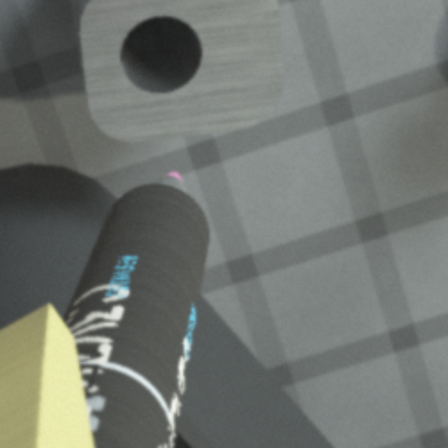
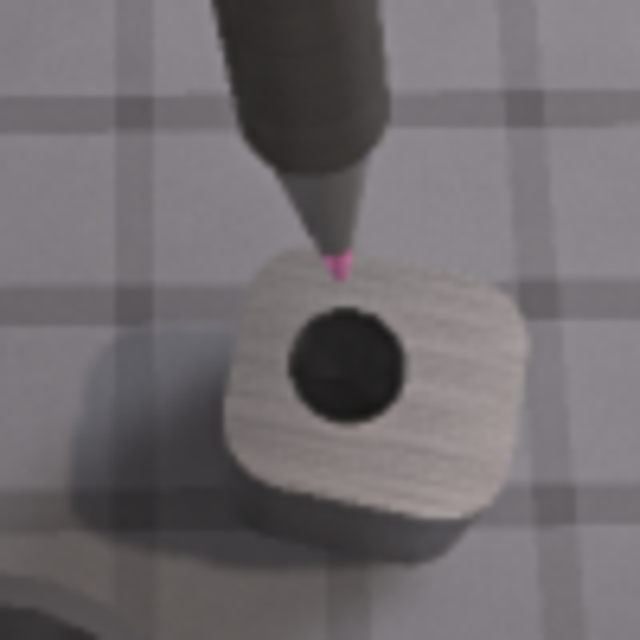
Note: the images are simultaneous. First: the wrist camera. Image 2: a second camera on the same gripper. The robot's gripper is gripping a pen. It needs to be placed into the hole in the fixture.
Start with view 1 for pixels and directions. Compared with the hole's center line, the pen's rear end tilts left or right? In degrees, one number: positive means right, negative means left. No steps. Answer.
-8

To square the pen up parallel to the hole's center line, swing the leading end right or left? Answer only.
Left

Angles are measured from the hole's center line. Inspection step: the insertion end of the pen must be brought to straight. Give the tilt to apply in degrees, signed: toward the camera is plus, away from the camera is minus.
13°

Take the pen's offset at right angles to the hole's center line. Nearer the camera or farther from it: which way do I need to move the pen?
Nearer the camera.

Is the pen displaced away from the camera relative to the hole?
Yes
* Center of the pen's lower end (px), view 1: (174, 176)
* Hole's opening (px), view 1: (161, 55)
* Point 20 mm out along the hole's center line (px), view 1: (178, 105)
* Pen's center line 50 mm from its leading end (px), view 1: (133, 311)
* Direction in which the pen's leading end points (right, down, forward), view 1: [0.18, -0.23, 0.96]
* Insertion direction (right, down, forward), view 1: [-0.01, -0.39, 0.92]
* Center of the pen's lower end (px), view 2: (340, 276)
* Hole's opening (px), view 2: (347, 365)
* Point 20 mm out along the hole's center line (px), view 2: (362, 316)
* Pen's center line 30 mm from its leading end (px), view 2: (308, 74)
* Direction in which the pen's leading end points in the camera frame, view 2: [0.13, 0.56, 0.82]
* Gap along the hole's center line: 37.9 mm
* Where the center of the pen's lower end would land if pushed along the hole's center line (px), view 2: (315, 377)
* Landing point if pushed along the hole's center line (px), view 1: (142, 68)
